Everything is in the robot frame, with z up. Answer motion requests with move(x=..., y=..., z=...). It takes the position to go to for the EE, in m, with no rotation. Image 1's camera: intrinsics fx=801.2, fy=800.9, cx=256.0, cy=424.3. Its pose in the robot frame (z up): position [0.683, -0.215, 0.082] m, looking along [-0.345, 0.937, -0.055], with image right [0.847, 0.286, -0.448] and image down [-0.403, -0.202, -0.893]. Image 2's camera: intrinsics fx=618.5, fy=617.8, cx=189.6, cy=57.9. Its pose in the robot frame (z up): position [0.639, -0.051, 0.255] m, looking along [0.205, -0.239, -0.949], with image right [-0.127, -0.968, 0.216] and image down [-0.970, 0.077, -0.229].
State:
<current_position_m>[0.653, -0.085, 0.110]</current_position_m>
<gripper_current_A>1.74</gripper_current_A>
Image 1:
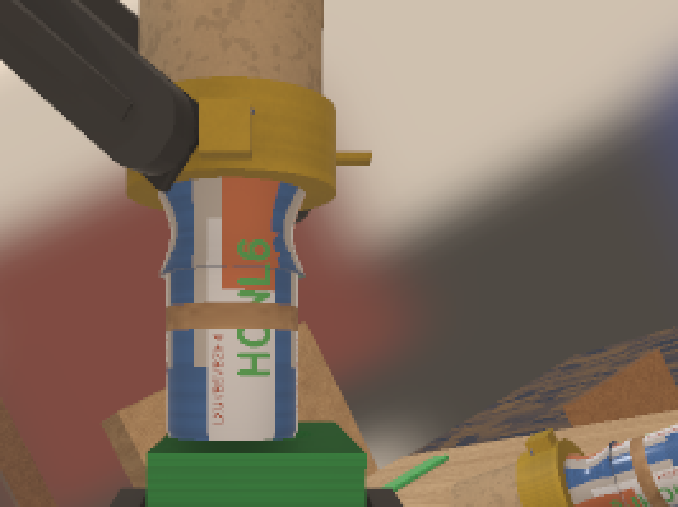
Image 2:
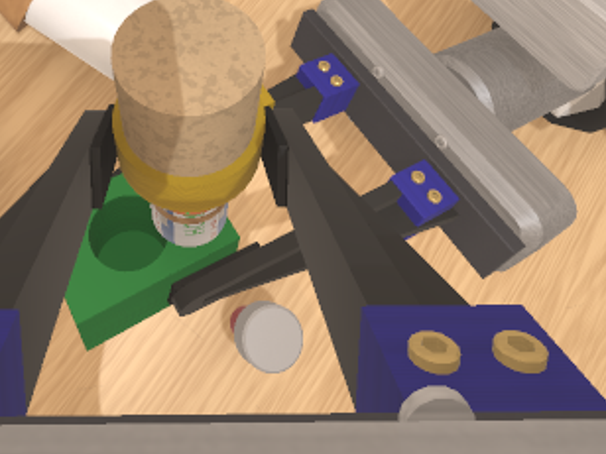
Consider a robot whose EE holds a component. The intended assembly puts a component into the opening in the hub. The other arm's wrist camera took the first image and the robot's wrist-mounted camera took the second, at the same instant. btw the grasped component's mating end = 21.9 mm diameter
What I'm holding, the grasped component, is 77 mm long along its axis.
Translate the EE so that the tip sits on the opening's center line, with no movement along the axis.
move(x=0.650, y=-0.067, z=0.109)

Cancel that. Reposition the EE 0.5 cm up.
move(x=0.653, y=-0.085, z=0.115)
